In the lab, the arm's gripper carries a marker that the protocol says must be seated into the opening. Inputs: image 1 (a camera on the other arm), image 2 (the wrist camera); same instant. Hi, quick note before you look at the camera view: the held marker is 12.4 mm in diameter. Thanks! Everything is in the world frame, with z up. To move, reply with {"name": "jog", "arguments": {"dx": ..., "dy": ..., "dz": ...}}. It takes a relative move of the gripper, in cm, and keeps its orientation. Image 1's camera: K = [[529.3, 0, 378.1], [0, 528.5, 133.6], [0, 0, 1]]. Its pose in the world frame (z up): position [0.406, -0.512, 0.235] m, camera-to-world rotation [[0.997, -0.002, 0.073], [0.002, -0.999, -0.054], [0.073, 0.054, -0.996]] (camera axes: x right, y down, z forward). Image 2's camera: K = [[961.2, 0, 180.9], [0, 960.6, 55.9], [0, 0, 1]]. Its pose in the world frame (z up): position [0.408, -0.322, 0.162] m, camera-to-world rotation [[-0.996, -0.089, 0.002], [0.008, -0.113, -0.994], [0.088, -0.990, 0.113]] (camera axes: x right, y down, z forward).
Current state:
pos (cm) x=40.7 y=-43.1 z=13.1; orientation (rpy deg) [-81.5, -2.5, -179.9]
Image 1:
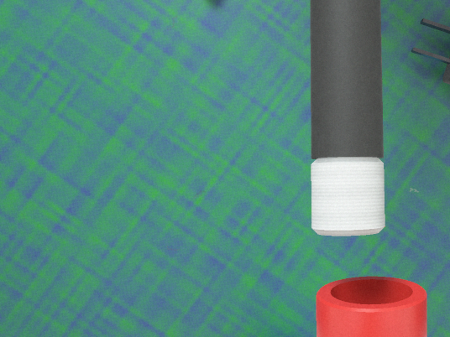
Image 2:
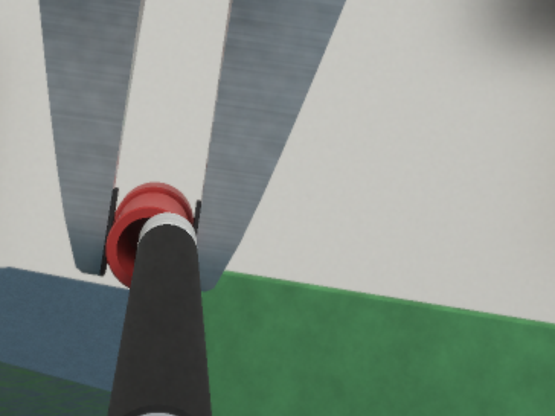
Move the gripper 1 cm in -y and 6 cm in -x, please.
{"name": "jog", "arguments": {"dx": -6.0, "dy": -1.0, "dz": 0.0}}
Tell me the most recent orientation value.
[-81.5, -2.5, -179.9]
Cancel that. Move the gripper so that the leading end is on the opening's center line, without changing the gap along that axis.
{"name": "jog", "arguments": {"dx": 0.4, "dy": 0.0, "dz": -0.4}}
